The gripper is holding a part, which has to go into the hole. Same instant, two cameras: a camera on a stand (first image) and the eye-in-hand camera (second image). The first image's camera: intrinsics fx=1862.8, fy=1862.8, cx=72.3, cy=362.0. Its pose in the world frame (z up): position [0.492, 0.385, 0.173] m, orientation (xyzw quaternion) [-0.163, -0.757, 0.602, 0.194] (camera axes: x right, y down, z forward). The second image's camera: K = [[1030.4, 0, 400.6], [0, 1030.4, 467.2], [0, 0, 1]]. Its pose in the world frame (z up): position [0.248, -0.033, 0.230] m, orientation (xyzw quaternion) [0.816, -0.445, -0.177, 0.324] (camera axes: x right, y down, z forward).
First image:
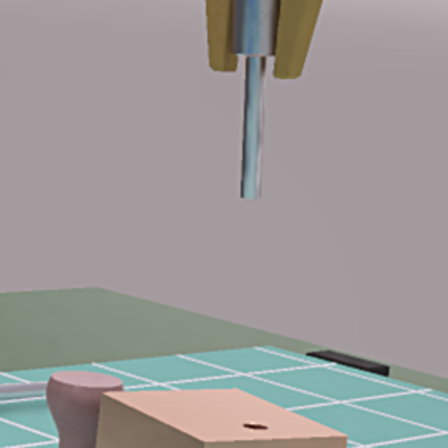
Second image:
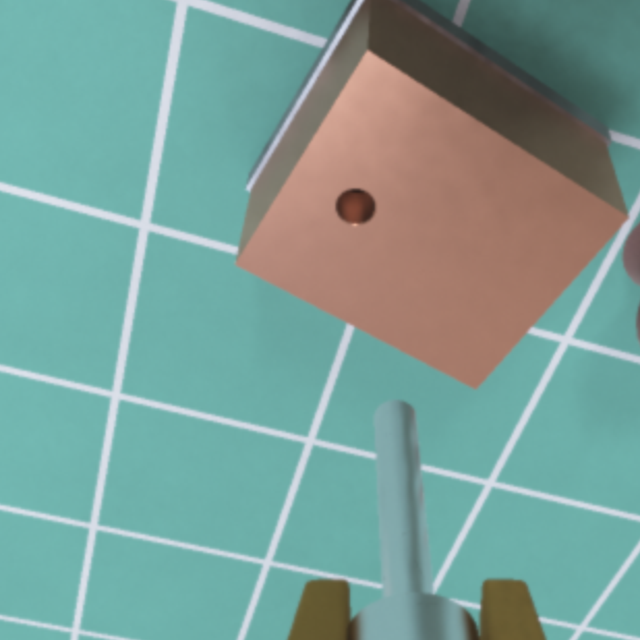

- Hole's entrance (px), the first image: [254, 426]
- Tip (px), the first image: [250, 197]
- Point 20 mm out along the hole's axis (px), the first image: [262, 364]
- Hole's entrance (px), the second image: [355, 207]
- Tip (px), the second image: [395, 417]
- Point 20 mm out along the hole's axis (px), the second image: [352, 260]
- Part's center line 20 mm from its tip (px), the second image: [401, 504]
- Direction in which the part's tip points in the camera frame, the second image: [-0.05, -0.62, 0.78]
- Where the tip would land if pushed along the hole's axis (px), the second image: [396, 183]
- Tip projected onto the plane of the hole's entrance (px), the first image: [224, 424]

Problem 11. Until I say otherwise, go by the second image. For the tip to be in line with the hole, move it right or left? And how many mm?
8.0 mm left

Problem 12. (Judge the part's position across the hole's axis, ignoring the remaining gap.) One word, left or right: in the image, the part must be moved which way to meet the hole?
left

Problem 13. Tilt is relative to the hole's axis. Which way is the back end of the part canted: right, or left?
It's canted right.

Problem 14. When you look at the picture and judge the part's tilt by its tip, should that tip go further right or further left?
The tip should go further right.

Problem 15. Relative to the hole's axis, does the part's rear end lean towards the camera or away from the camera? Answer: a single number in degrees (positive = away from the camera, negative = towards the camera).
-4.8

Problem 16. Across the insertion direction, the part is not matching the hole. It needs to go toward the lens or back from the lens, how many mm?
Back from the lens, 5.8 mm.

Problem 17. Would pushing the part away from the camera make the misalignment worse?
No

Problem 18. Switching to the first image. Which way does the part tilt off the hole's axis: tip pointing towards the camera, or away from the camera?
Away

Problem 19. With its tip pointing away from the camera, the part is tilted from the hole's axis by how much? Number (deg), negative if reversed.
3.4
